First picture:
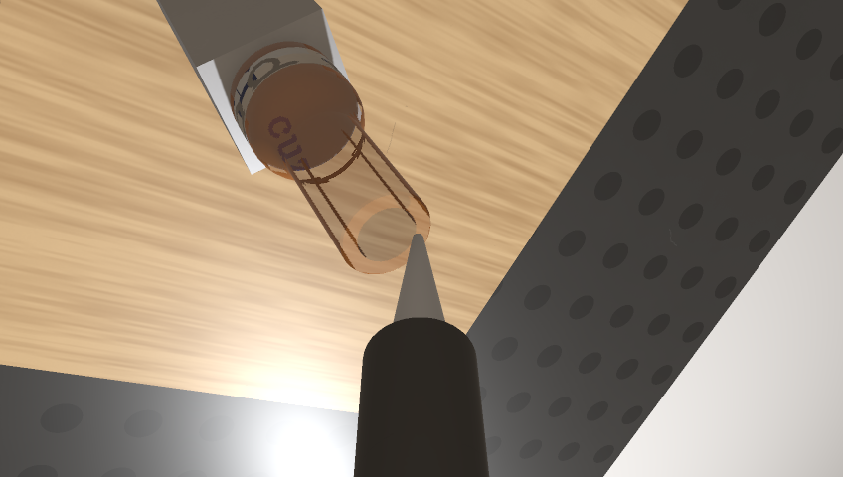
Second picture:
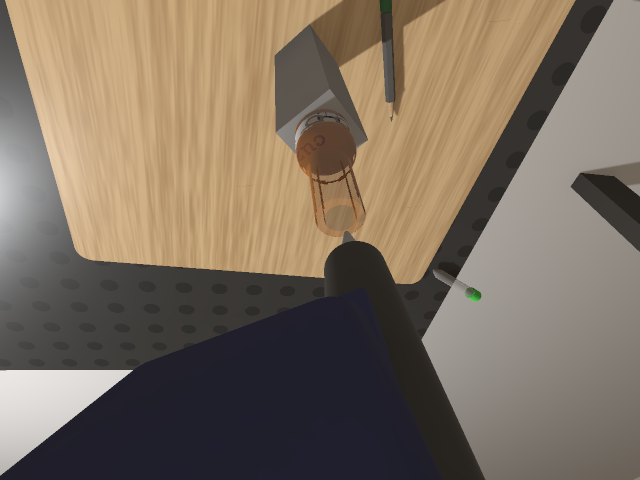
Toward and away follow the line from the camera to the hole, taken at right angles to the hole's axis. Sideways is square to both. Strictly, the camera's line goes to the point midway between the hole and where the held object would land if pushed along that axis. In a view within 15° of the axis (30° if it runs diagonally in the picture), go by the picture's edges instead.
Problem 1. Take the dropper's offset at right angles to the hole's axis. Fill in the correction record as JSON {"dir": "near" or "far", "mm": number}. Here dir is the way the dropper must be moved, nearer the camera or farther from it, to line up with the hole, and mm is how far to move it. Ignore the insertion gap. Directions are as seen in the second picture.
{"dir": "near", "mm": 4.7}
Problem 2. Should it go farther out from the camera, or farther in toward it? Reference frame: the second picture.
Farther in toward the camera, 4.7 mm.
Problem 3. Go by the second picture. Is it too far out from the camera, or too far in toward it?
Too far out from the camera, 4.7 mm.
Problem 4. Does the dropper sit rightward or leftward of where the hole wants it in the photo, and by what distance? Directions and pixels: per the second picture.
Rightward, 0.9 mm
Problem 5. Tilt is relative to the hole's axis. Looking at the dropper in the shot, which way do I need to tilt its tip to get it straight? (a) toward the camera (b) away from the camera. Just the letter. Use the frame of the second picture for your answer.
a
